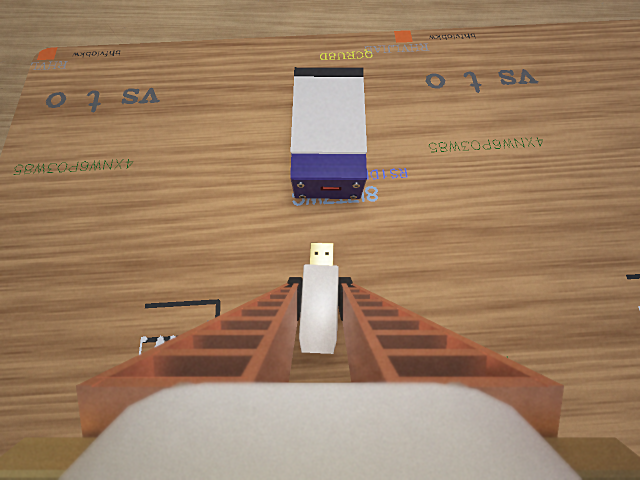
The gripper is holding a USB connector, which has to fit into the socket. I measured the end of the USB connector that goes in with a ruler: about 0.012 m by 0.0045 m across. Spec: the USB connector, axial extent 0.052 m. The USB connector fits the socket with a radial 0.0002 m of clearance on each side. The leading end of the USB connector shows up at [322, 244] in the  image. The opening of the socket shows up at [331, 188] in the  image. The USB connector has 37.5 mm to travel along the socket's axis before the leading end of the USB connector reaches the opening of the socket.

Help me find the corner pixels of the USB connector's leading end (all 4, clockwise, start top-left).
[310, 242], [333, 243], [333, 246], [310, 245]
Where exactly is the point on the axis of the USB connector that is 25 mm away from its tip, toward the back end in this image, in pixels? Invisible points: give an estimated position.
[320, 292]
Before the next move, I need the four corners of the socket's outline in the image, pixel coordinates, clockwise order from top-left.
[320, 186], [341, 186], [341, 190], [320, 190]
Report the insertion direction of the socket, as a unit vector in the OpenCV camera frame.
[0.01, -0.96, 0.30]
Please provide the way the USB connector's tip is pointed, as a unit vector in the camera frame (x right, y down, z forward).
[0.04, -0.94, 0.33]
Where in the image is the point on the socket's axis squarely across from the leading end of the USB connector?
[331, 249]
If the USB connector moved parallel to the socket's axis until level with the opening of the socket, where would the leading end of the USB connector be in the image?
[322, 180]
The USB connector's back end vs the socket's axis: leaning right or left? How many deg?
2° left
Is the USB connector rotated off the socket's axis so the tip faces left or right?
Right
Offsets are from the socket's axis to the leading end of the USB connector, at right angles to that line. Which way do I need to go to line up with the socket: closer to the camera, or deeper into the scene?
Deeper into the scene.
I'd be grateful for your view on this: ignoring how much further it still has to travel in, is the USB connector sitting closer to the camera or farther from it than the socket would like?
closer
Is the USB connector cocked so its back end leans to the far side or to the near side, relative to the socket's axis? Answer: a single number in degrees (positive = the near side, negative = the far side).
2
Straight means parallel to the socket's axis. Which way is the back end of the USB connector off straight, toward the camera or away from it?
Toward the camera, by 2°.
